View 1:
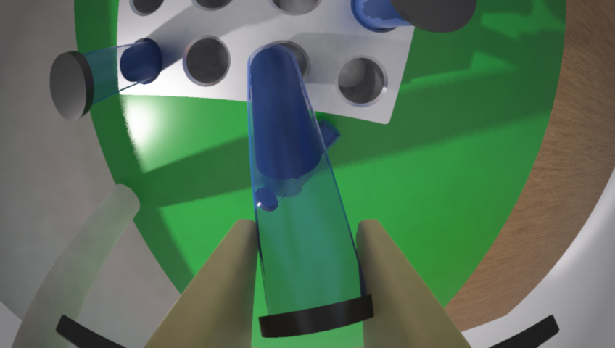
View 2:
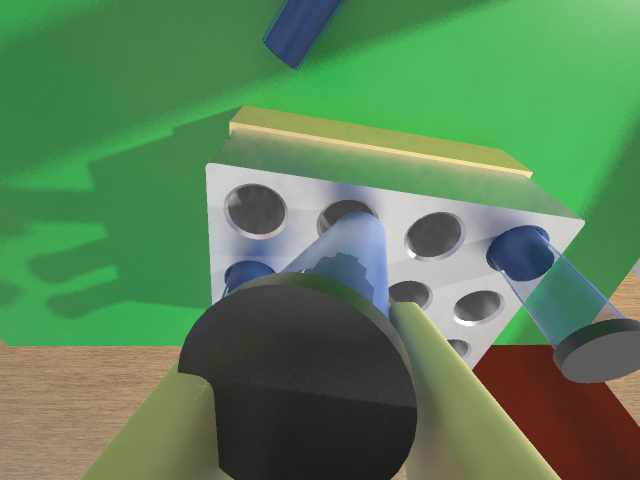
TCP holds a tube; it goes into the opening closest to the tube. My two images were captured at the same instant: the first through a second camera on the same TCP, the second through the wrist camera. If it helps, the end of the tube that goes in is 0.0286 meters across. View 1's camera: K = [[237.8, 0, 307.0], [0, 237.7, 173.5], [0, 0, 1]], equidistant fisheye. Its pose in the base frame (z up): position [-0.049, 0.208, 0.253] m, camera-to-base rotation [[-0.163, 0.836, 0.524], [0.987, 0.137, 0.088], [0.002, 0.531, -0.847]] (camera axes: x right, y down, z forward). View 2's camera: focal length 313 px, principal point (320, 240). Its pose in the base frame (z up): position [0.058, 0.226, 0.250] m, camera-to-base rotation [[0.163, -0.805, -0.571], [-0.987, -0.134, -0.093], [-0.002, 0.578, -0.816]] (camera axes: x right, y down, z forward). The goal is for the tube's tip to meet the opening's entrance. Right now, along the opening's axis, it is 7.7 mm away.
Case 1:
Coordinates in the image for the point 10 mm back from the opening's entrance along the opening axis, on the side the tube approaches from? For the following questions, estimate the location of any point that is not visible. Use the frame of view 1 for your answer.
(280, 69)
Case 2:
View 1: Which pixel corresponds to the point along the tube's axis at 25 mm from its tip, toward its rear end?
(275, 89)
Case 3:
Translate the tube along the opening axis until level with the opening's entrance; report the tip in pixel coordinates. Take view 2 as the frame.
(357, 230)
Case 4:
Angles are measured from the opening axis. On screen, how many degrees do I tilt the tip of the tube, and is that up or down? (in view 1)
24°, down
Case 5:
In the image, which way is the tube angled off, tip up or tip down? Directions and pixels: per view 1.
Tip up
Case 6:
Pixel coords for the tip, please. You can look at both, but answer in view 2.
(358, 238)
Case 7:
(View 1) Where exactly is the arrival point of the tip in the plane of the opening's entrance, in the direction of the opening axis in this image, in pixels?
(273, 63)
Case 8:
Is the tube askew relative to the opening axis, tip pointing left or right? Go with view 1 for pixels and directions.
Left
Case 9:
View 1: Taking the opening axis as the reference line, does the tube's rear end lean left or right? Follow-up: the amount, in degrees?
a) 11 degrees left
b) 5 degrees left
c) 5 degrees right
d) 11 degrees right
d
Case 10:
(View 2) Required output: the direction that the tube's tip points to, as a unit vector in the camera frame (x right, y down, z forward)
[0.19, -0.18, 0.96]
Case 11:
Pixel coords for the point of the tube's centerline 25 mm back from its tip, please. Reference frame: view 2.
(354, 248)
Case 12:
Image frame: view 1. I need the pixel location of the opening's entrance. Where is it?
(282, 67)
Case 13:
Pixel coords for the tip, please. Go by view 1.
(271, 64)
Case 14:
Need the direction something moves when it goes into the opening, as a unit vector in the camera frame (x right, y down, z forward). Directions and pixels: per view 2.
[0.00, -0.58, 0.82]
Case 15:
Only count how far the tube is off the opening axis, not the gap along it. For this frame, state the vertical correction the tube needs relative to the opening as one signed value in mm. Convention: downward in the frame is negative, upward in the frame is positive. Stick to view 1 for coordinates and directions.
-2.7 mm
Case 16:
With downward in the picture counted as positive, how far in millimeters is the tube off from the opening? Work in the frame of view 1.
-2.7 mm
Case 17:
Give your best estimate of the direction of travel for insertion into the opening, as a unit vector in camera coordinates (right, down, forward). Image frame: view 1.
[0.00, -0.53, 0.85]
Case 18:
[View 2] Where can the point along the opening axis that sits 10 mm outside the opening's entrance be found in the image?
(349, 236)
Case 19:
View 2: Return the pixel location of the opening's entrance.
(347, 226)
